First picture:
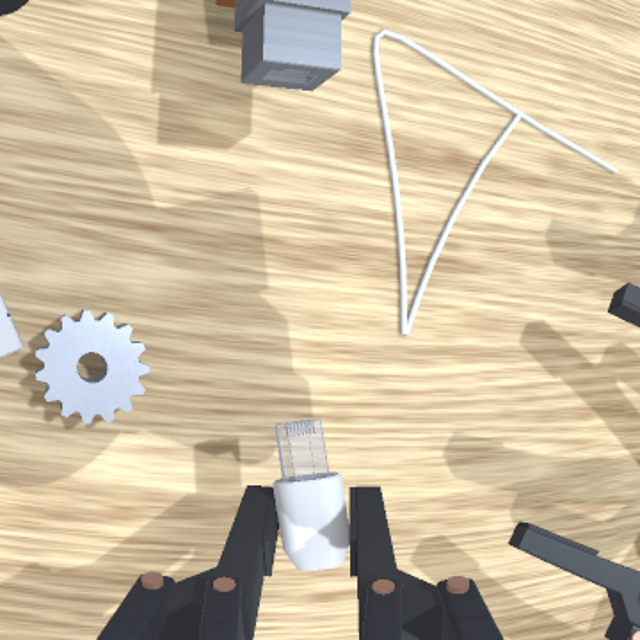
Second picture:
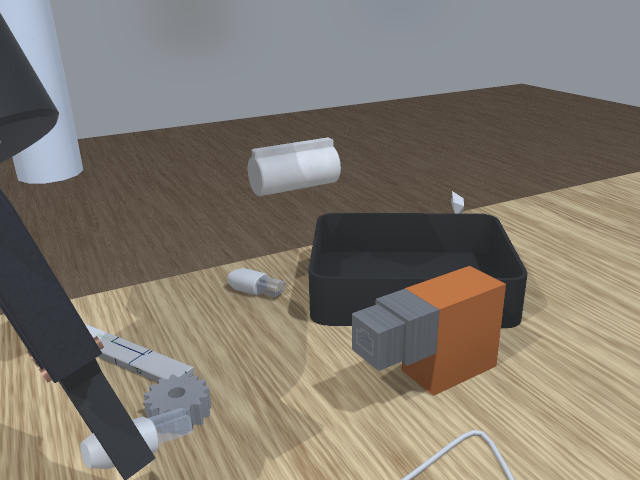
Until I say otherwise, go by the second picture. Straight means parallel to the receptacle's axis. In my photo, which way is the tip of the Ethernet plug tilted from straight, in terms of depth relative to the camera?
Away from the camera
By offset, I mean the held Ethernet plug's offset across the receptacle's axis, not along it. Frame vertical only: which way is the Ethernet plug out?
Toward the bottom
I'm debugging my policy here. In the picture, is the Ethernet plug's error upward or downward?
Downward
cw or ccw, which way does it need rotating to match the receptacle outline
cw
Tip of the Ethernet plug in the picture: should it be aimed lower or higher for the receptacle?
higher
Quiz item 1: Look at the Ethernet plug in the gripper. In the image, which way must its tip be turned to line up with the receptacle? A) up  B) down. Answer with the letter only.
A
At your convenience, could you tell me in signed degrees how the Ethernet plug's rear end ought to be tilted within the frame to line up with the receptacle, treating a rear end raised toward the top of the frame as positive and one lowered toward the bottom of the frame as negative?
-3°
